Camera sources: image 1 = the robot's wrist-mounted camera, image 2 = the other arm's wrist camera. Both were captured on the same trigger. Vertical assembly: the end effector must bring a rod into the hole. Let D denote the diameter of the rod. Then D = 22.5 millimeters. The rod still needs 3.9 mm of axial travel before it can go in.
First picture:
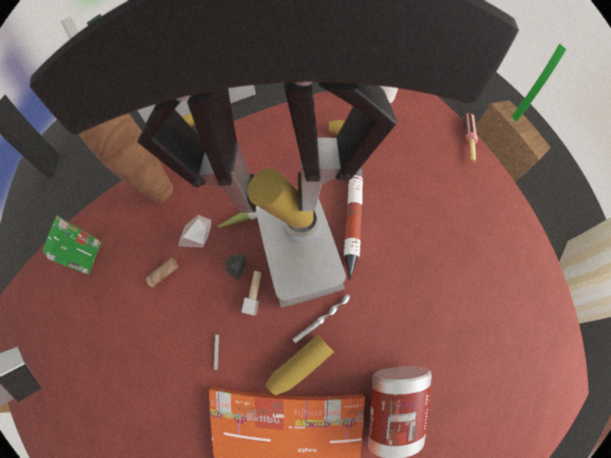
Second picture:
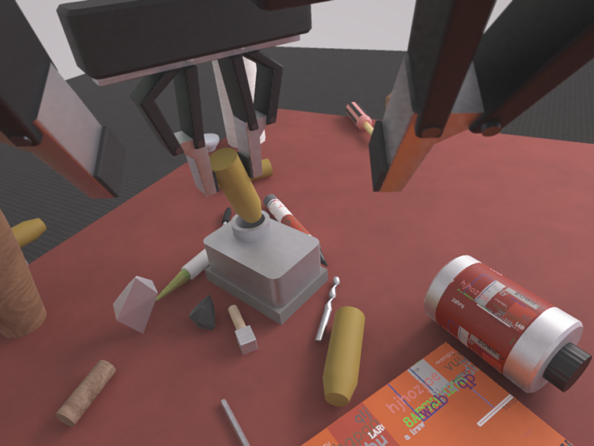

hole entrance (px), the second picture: [250, 219]
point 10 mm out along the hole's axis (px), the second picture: [248, 209]

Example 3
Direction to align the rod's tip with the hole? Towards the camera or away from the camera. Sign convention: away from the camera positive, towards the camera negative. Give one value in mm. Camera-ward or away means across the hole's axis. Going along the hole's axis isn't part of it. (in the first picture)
2.0

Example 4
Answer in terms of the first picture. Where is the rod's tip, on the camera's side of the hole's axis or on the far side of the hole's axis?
camera's side
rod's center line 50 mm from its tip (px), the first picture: [278, 197]
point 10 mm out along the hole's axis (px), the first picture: [301, 212]
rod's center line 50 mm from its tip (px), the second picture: [231, 175]
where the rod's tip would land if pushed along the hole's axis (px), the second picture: [253, 219]
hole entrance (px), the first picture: [301, 218]
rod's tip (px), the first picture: [304, 218]
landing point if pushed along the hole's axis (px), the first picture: [304, 220]

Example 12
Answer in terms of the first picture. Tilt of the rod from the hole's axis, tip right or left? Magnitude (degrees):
right, 18°

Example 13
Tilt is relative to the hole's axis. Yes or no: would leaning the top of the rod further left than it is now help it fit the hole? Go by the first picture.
no

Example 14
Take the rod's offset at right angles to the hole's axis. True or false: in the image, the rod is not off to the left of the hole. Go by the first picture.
True

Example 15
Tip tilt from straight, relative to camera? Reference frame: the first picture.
9° away from the camera.

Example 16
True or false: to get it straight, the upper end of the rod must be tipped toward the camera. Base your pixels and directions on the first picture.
False
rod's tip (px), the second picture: [253, 215]

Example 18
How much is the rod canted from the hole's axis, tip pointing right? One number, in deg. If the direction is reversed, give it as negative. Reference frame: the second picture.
13
